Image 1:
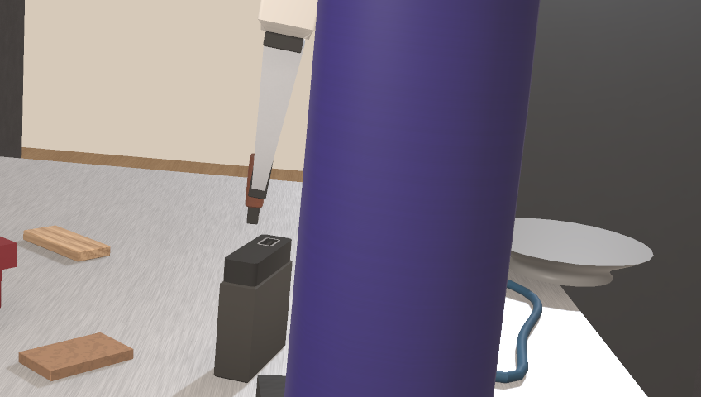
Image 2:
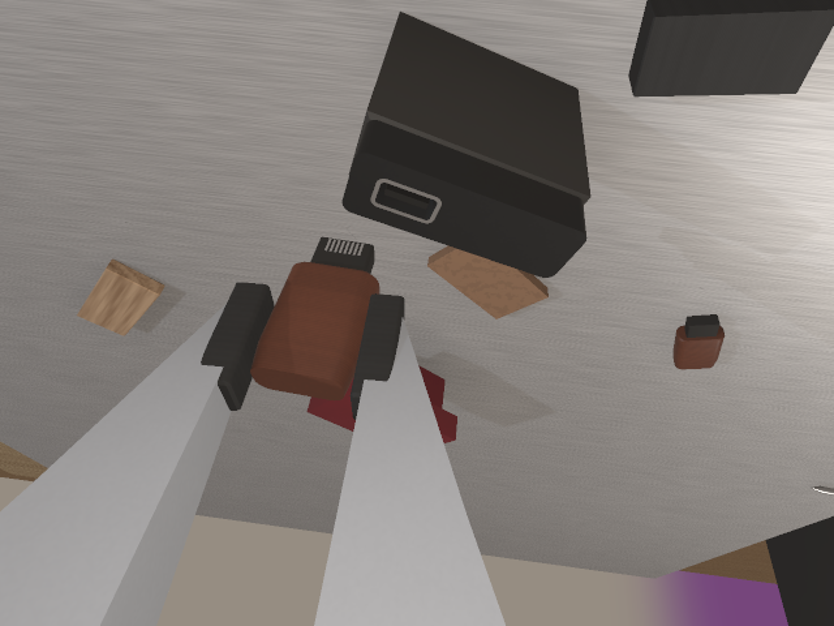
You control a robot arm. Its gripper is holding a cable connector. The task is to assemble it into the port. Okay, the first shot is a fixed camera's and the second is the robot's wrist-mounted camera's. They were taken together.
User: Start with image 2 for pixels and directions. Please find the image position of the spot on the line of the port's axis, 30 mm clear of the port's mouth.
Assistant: (381, 318)
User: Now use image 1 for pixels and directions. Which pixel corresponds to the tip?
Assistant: (252, 221)
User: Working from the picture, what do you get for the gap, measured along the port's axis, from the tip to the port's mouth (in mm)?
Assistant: 7
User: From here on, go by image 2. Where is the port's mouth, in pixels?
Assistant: (406, 201)
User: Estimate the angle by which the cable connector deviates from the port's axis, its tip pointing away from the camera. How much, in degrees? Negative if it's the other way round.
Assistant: 0
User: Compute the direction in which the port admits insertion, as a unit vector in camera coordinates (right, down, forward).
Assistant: [0.12, -0.80, 0.58]
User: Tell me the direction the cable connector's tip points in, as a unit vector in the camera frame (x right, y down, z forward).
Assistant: [0.17, -0.78, 0.59]
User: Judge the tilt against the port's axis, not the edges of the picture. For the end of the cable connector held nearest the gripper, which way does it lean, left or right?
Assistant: left
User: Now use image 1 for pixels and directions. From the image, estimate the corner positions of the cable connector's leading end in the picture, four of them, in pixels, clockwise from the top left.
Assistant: (247, 219), (258, 220), (257, 224), (246, 223)
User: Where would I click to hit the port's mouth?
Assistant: (268, 241)
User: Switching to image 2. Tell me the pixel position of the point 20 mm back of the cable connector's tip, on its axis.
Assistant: (320, 322)
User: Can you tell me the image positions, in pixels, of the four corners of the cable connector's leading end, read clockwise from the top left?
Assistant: (320, 235), (374, 244), (375, 261), (323, 253)
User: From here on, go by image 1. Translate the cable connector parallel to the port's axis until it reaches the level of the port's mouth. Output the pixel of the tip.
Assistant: (251, 234)
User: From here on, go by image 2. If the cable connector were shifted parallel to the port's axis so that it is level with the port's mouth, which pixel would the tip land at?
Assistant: (354, 227)
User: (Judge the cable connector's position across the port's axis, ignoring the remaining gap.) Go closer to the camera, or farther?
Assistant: Closer.
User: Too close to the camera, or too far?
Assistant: Too far.
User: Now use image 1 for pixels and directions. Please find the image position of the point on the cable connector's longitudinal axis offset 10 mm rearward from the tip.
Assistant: (254, 202)
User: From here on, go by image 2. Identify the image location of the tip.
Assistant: (348, 248)
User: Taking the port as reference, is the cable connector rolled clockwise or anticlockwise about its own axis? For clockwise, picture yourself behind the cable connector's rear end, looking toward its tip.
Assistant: Anticlockwise
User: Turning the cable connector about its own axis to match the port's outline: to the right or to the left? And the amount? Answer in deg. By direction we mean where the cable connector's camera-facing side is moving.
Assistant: 17 deg right
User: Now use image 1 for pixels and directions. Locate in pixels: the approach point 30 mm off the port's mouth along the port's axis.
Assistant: (273, 182)
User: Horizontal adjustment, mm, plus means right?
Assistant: 9 mm
